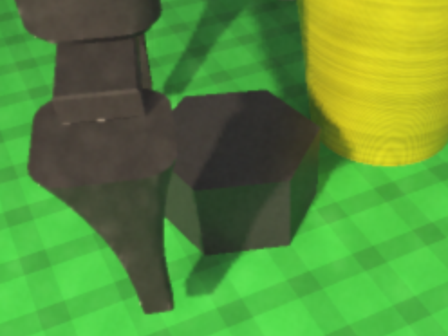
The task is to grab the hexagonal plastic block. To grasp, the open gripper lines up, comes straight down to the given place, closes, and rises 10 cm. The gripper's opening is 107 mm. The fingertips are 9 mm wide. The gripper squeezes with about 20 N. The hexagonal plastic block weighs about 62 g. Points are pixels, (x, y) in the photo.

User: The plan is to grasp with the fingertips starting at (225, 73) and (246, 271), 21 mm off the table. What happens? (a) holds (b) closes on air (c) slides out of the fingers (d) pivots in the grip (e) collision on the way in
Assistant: a
